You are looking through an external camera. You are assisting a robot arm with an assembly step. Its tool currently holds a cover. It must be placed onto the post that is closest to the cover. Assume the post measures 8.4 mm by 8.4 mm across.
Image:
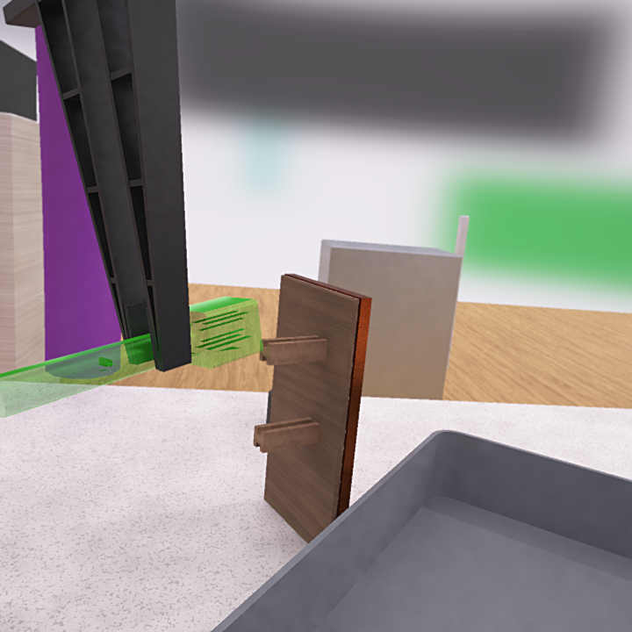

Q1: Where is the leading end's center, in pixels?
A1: [243, 323]
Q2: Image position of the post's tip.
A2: [264, 352]
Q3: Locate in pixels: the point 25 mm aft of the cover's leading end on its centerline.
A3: [187, 340]
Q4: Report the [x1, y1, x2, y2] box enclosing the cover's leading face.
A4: [223, 296, 264, 351]
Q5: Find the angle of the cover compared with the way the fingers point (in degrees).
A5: 90
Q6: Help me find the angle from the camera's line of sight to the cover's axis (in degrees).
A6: 52
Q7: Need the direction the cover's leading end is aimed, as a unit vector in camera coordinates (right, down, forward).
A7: [0.68, -0.22, 0.70]
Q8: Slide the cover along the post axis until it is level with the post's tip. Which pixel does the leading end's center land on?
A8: [267, 322]
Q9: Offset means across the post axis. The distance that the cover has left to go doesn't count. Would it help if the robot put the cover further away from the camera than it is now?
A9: Yes
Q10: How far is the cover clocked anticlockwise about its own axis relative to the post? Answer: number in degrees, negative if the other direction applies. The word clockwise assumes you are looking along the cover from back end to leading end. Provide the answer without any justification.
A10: +7
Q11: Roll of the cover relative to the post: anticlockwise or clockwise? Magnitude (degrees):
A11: 7° anticlockwise
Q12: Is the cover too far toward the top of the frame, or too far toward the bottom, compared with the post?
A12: Too far toward the top
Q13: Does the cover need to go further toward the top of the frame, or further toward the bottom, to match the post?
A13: Further toward the bottom
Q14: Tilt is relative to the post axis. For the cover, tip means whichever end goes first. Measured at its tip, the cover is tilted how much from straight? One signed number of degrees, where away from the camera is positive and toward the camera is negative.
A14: +12°
